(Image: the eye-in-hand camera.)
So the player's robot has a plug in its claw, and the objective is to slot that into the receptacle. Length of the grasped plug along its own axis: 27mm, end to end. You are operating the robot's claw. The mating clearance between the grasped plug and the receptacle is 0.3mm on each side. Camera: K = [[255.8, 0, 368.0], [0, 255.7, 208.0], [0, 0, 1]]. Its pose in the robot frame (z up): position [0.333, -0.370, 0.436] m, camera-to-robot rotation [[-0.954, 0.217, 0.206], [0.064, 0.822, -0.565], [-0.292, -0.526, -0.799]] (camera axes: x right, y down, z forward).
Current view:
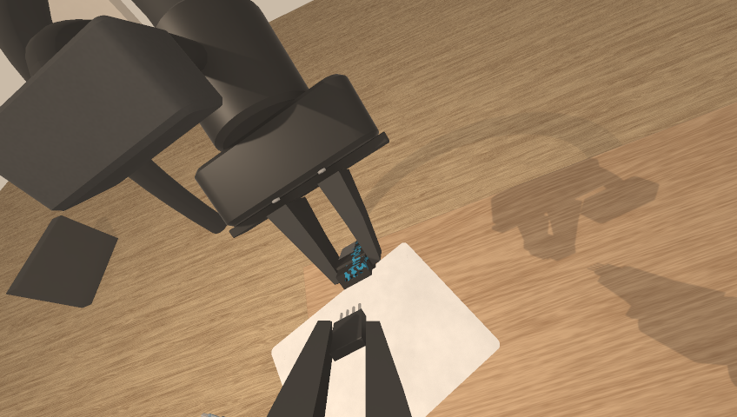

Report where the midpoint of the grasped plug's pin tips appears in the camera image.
(350, 309)

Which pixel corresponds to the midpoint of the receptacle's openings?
(353, 276)

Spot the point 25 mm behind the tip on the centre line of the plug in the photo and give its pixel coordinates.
(348, 345)

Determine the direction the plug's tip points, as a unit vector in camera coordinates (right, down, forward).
[-0.03, -0.20, 0.98]

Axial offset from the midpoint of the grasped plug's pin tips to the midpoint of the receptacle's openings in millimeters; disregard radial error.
28 mm

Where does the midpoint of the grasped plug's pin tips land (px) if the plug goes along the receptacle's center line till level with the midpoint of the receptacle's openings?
(355, 279)

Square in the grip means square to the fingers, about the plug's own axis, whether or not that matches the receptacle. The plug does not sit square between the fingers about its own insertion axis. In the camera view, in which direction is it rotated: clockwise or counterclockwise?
Counterclockwise

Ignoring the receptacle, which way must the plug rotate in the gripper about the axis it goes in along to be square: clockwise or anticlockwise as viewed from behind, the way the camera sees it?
clockwise

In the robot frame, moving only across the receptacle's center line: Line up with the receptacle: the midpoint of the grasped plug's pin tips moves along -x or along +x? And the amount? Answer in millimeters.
+x, 1 mm

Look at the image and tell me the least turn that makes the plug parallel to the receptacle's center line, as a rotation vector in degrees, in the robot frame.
[-2, 3, -4]

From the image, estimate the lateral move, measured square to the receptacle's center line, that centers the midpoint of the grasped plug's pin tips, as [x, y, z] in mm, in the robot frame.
[0.7, -1.5, 1.8]

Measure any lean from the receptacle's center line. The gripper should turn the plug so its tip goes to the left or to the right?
So the tip goes to the right.

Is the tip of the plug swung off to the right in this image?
No.

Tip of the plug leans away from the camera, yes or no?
Yes

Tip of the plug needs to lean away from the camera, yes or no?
No

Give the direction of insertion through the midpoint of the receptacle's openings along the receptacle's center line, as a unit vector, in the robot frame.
[0.10, -0.75, -0.65]

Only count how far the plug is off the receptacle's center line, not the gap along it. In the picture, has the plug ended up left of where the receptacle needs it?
No

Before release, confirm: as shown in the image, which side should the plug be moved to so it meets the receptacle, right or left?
Left

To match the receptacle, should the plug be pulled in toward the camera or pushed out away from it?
Pulled in

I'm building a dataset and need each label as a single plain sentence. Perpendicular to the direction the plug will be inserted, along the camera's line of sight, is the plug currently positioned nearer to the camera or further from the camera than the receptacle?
It is positioned further from the camera.

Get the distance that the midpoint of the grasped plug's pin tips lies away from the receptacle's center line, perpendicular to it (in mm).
2 mm
